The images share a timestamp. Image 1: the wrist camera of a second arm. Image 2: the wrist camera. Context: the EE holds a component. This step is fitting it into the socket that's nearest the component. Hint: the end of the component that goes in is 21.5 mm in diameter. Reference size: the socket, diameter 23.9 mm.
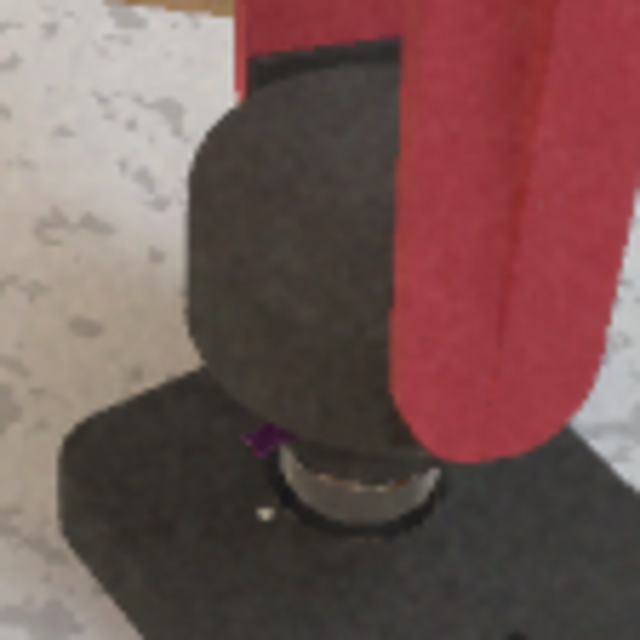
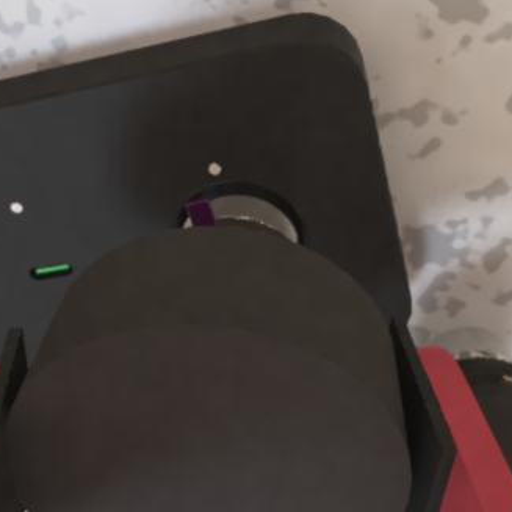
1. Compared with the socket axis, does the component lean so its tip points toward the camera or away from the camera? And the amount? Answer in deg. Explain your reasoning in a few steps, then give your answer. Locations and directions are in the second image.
Tip at (239, 242)
30 mm back along its center line: (222, 364)
If it were straight, that would be at (222, 370)
The difference has a component of 5.0 px toward the camera
At about 4.79 px/mm, that's 5.0 / 4.79 = 1.0 mm
Its rear end leans asin(1.0 / 30) = 2° that way, so its tip points away from the camera
So: 2 degrees away

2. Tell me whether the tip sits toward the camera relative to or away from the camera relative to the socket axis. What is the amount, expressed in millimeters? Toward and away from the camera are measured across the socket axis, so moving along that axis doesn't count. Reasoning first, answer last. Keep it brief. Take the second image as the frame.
The second image: tip at (239, 242), socket at (239, 238)
The first image: tip at (359, 467), socket at (356, 471)
Let g be the gap along the axis, d the offset away from the second image's camera, and s the offset to the right in the second image
s ≈ 0.2 mm
In the second image it looks 0.6 mm out along the axis: 0.62 g + 0.78 d = 0.6
In the first image it looks 0.2 mm across the axis (right is positive): 0.92 d - 0.39 s = 0.2
Solving: g = 0.6 mm, d = 0.3 mm
So: 0.3 mm away
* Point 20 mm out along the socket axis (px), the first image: (375, 368)
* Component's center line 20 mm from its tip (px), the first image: (373, 365)
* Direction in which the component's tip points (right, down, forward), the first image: [-0.05, 0.61, 0.79]
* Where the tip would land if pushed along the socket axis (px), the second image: (240, 240)
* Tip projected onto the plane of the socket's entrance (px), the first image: (358, 469)

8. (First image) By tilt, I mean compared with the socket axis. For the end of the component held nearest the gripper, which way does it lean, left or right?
left
